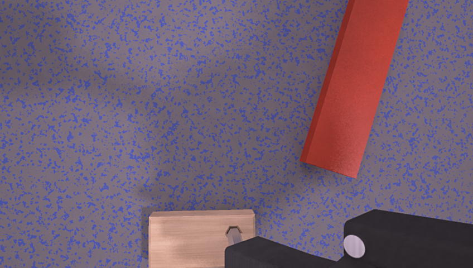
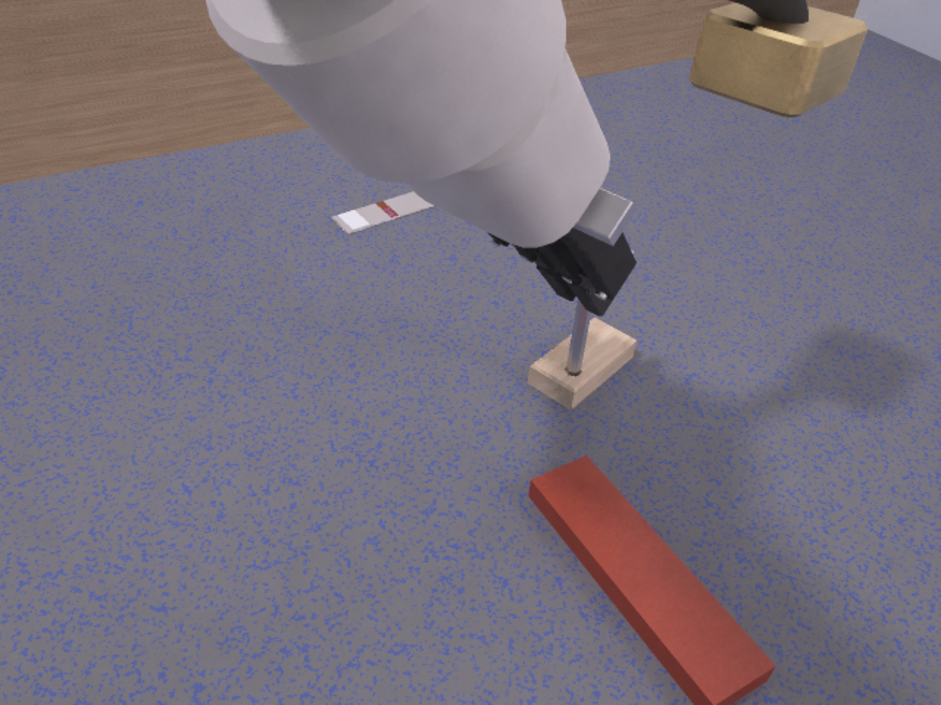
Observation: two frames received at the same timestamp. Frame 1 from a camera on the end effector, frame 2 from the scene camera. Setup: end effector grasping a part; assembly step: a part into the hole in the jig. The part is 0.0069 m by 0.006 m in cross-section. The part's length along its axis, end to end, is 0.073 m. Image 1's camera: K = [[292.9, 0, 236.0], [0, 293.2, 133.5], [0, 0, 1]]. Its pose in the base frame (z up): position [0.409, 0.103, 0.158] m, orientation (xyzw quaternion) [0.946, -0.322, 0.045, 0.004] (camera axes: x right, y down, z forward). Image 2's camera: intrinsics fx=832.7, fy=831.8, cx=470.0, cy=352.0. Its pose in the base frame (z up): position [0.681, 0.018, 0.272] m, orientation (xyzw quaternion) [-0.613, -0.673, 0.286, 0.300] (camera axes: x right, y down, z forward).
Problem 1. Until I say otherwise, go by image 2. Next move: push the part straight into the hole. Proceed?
Yes. It's lined up and straight, so guide it straight in.

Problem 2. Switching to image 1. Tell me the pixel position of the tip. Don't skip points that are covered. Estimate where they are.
x=233, y=234

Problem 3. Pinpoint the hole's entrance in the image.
x=233, y=233

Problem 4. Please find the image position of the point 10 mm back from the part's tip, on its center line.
x=235, y=241

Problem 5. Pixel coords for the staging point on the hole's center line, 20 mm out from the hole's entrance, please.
x=237, y=248

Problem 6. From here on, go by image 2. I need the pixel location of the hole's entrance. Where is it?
x=572, y=370

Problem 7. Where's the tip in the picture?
x=573, y=368

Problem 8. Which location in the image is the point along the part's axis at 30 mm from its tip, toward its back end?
x=582, y=318

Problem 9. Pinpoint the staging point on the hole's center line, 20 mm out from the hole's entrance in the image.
x=578, y=337

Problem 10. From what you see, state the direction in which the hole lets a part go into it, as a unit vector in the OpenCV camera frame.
[-0.05, 0.75, 0.66]

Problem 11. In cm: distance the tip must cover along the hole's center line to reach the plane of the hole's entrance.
0.12 cm

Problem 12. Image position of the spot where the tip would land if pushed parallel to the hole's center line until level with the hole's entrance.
x=573, y=370

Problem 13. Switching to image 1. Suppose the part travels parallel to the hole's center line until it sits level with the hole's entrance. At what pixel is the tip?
x=233, y=233

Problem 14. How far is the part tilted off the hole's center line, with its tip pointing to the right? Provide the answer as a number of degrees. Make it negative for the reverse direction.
0
